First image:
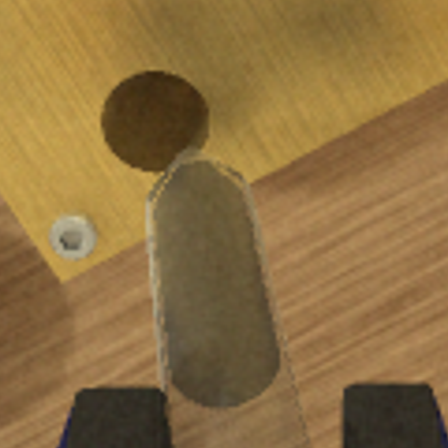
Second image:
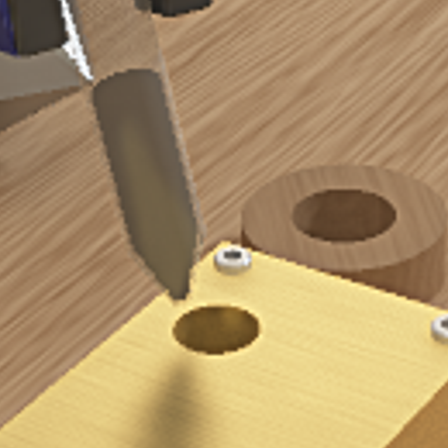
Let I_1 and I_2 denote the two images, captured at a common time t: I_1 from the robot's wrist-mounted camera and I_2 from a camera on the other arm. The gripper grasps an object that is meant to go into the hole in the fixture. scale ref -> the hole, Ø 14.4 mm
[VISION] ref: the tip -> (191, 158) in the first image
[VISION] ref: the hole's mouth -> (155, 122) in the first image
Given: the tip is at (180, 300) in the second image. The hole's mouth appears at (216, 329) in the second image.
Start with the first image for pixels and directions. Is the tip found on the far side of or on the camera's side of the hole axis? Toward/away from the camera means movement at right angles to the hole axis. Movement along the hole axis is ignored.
far side

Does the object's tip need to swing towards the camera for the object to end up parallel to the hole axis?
no

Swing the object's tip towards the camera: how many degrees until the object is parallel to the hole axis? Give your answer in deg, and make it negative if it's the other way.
-4
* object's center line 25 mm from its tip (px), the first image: (210, 276)
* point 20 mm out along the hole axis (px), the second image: (211, 224)
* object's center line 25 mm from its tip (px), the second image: (146, 166)
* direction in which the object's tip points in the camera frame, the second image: [0.24, 0.85, 0.48]
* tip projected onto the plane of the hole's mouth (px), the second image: (182, 330)
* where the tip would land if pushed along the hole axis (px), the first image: (194, 139)
